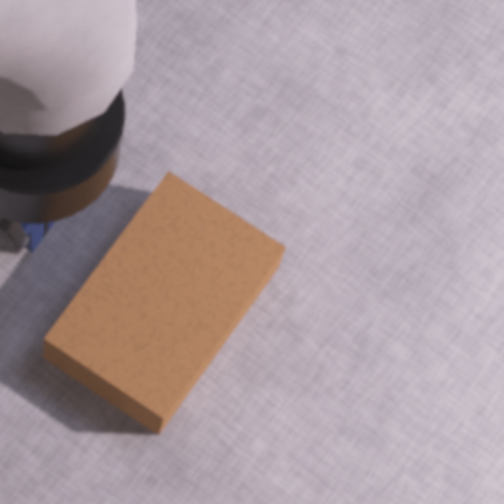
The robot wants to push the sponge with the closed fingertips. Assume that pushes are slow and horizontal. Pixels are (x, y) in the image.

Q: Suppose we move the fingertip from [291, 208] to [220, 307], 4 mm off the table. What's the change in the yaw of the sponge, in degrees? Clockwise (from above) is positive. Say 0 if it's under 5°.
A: 15
